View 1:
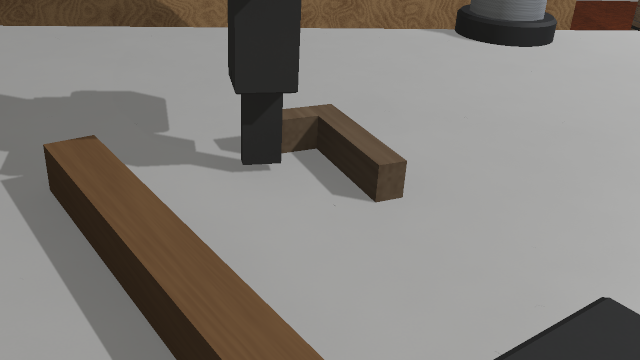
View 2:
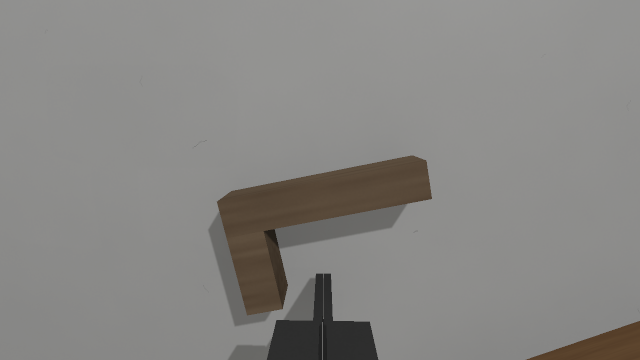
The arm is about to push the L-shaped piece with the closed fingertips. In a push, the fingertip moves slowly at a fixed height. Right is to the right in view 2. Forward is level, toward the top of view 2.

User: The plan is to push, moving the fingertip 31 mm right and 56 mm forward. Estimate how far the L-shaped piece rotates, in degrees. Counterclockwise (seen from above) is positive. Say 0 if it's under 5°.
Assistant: 22
